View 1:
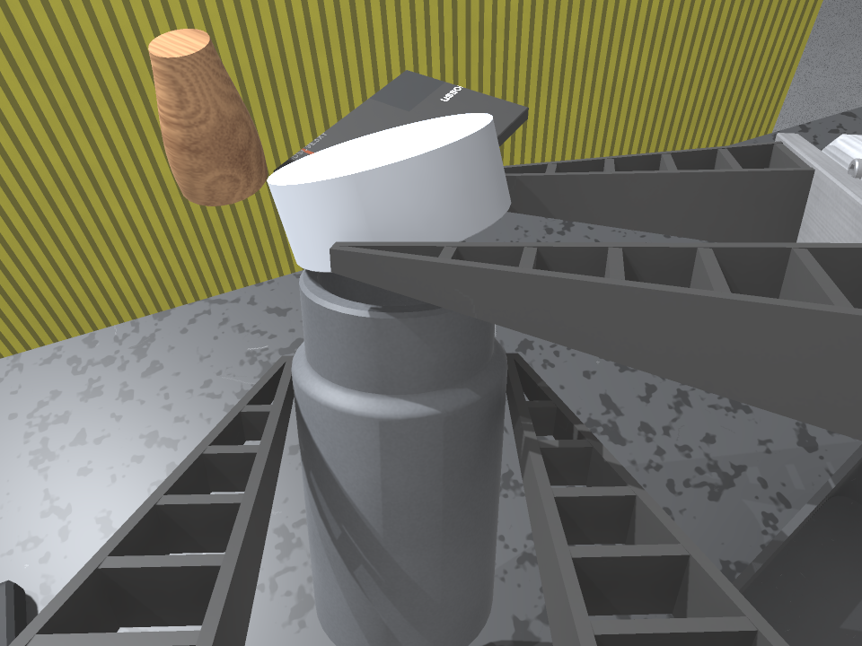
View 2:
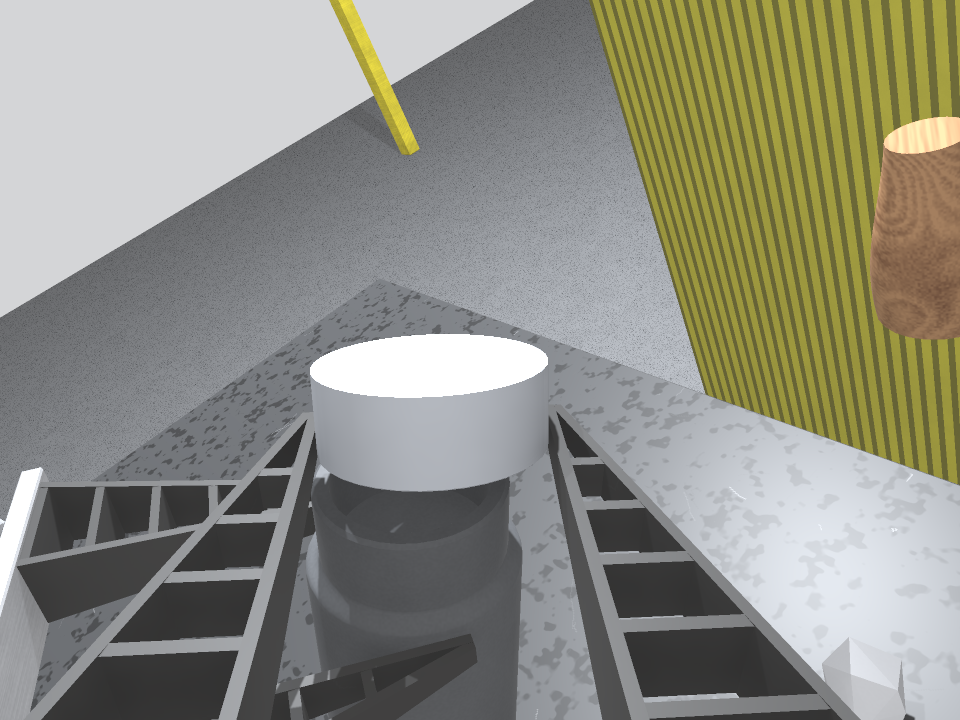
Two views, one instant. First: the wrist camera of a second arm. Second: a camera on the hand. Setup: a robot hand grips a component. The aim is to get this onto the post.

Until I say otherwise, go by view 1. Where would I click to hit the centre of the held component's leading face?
(402, 227)
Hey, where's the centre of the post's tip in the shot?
(398, 271)
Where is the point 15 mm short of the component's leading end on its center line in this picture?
(384, 164)
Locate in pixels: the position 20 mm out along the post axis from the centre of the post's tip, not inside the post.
(397, 186)
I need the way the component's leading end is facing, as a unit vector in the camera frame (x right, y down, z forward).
[0.25, 0.88, 0.39]
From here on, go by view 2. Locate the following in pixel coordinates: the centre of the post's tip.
(410, 476)
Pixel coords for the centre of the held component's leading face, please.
(433, 443)
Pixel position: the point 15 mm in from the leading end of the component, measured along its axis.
(430, 379)
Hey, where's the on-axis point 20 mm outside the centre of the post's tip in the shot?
(406, 403)
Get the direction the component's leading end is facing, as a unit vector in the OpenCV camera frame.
[0.03, 0.97, 0.26]
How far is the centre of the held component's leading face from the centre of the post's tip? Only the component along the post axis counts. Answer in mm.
8.9 mm
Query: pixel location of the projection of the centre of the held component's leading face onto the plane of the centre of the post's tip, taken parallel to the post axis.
(434, 474)
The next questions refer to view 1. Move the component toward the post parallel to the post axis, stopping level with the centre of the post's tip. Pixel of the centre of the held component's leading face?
(403, 263)
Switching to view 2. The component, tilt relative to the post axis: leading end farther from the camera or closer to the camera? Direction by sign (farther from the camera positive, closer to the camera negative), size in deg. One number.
-15
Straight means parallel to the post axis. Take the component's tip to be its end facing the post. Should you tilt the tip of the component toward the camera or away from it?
away
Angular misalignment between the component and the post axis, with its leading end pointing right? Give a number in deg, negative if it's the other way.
0
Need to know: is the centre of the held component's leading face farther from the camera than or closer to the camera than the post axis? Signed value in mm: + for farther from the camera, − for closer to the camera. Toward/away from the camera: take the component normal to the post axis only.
0.2
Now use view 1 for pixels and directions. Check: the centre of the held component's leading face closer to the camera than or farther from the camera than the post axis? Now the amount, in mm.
farther, 5.5 mm
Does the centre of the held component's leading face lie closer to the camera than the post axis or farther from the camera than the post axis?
farther
